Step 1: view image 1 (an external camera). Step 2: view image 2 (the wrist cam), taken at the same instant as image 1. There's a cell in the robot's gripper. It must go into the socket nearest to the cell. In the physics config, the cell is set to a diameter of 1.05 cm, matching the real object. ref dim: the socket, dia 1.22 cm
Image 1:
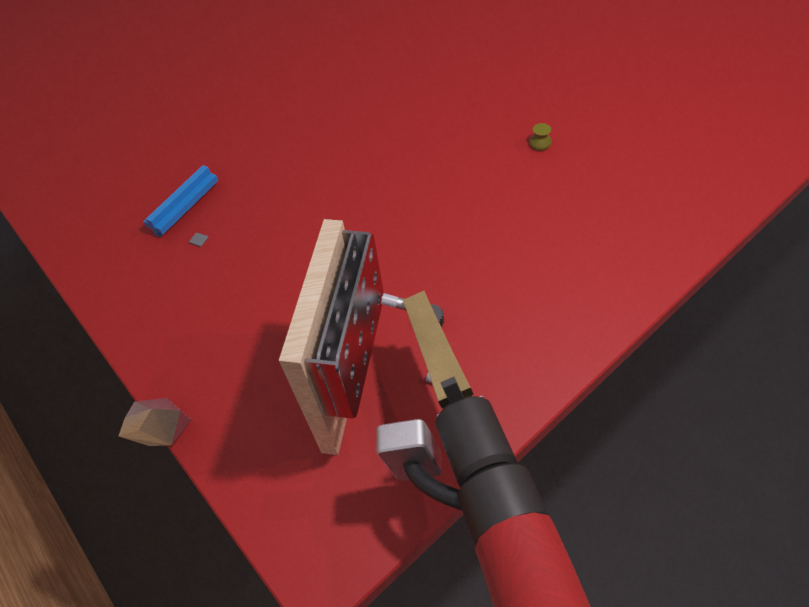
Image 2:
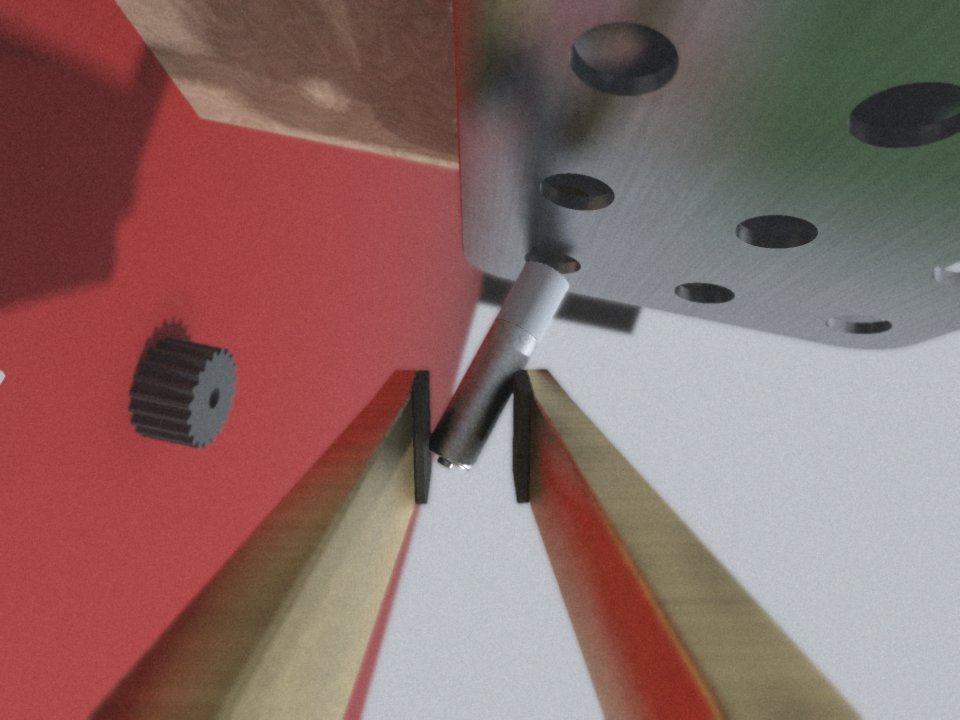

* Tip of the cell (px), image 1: x=381, y=298
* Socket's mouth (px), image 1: x=379, y=298
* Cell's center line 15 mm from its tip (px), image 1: x=397, y=302
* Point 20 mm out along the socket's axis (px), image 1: x=399, y=300
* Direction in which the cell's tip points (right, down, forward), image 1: [-0.96, -0.26, -0.07]
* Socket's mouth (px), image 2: x=552, y=262
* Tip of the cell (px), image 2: x=547, y=274
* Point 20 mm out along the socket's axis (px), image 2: x=534, y=353
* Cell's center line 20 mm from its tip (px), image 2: x=503, y=356
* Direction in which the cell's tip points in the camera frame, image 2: [0.47, -0.86, 0.19]
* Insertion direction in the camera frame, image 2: [0.21, -0.96, 0.20]
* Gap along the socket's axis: 2.5 mm
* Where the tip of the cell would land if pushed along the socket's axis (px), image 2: x=549, y=263
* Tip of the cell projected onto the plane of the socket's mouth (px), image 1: x=379, y=298

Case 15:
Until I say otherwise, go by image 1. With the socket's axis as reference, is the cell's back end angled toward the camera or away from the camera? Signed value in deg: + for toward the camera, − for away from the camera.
-13

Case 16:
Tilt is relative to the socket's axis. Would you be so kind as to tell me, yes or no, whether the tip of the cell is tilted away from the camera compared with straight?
No

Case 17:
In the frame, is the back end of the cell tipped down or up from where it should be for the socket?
down

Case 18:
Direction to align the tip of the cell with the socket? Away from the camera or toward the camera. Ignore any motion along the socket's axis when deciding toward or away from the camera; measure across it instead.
Toward
